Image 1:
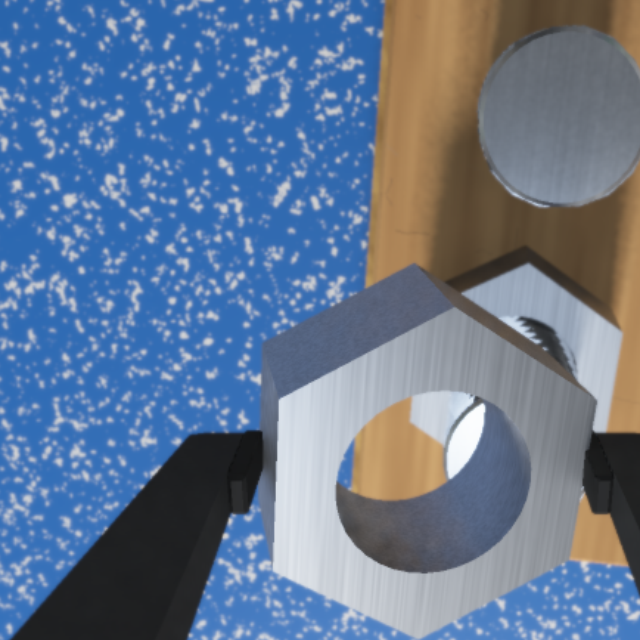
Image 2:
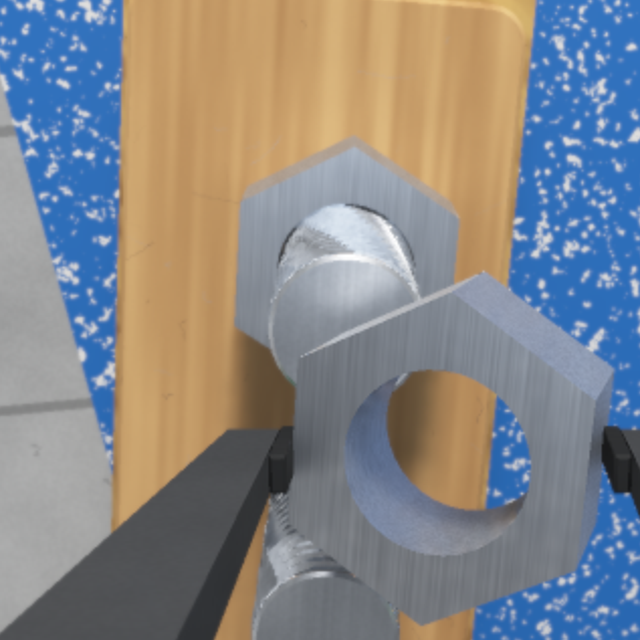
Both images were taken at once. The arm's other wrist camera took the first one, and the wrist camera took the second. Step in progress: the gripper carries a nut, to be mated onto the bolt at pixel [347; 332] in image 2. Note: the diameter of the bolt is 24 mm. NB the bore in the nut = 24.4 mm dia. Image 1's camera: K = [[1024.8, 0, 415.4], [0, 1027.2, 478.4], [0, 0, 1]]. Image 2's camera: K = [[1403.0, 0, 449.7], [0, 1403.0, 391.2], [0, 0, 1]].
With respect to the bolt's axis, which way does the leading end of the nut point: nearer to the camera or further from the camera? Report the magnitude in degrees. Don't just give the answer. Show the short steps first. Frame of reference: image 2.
Leading end at (470, 426)
20 mm back along its center line: (436, 463)
If it were straight, that would be at (483, 474)
The difference has a component of 16.1 px nearer to the camera
At about 7.41 px/mm, that's 16.1 / 7.41 = 2.2 mm
Its rear end leans asin(2.2 / 20) = 6° that way, so its leading end points further from the camera
Final answer: further, 6 degrees

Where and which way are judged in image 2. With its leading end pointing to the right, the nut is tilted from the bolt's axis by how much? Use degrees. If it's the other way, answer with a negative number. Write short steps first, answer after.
Leading end at (470, 426)
20 mm back along its center line: (436, 463)
If it were straight, that would be at (483, 474)
The difference has a component of 44.6 px to the left
At about 7.86 px/mm, that's 44.6 / 7.86 = 5.7 mm
Its rear end leans asin(5.7 / 20) = 17° that way, so its leading end points to the right
Final answer: 17

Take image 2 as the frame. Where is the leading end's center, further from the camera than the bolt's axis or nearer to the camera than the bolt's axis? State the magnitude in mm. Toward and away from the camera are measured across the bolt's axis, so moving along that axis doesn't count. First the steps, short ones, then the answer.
Image 2: leading end at (470, 426), bolt at (347, 332)
Image 1: leading end at (399, 421), bolt at (518, 462)
Let g be the gap along the axis, d the offset away from image 2's camera, and s the offset to the right in image 2
s ≈ 15.2 mm
In image 2 it looks 13.4 mm out along the axis: 0.24 g + 0.96 d - 0.15 s = 13.4
In image 1 it looks -6.5 mm out along the axis: 0.36 g - 0.93 d + 0.06 s = -6.5
Solving: g = 13.1 mm, d = 13.1 mm
Final answer: further, 13.1 mm

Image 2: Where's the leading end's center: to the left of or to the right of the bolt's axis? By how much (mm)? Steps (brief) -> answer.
Leading end at (470, 426), bolt at (347, 332)
Gap along the axis ≈ 13.1 mm
Pushed straight on, it lands at (462, 400)
Its miss has a component of 102.6 px to the right
Scale that way ≈ 6.75 px/mm
Offset = 102.6 / 6.75 = 15.2 mm
Final answer: right, 15.2 mm
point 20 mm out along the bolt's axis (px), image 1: (520, 516)
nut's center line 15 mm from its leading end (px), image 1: (424, 467)
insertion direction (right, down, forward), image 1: [0.07, -0.38, 0.92]
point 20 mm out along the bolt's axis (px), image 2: (347, 368)
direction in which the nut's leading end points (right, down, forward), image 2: [0.23, -0.21, 0.95]
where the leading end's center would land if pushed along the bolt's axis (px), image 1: (407, 392)

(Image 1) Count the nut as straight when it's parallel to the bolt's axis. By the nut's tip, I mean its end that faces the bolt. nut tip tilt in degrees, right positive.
-17
